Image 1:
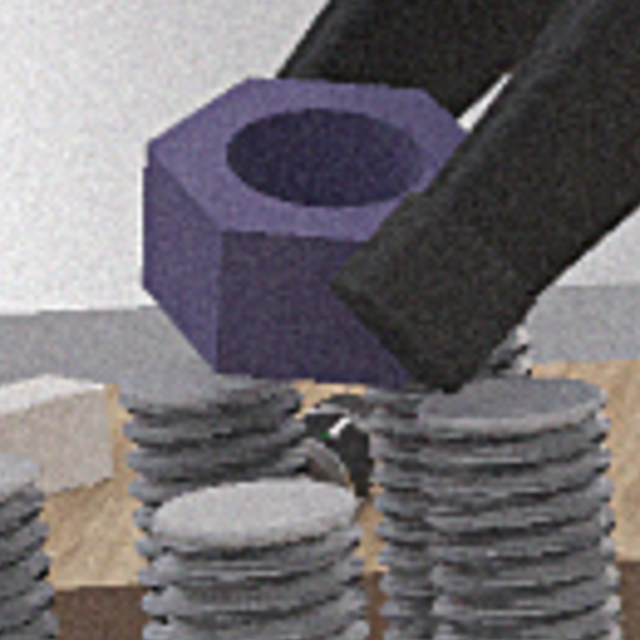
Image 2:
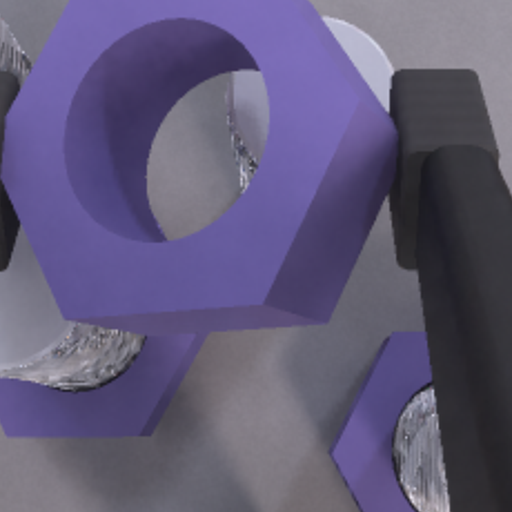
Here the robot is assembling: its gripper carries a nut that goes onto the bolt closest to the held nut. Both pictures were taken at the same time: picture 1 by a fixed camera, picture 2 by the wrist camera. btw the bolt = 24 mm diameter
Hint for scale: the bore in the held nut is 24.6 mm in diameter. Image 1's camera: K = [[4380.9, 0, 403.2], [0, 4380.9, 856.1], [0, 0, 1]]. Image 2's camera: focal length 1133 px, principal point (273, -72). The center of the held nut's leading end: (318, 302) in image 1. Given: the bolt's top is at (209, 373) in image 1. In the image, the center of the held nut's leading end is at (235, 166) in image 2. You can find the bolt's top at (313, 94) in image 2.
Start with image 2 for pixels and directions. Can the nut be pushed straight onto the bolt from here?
No. Swing the nut's top 21° right, pivoting on its lower end. Move the nut 10.0 mm right and 11.5 mm toward the top of the picture. Then guide it straight on.
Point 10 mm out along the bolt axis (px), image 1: (201, 296)
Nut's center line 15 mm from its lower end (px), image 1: (323, 196)
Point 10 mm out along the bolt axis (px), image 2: (315, 73)
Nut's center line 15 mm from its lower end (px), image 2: (184, 137)
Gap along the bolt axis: 8.9 mm
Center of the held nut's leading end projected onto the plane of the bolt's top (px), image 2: (238, 180)
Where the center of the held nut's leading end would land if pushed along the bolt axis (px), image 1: (324, 372)
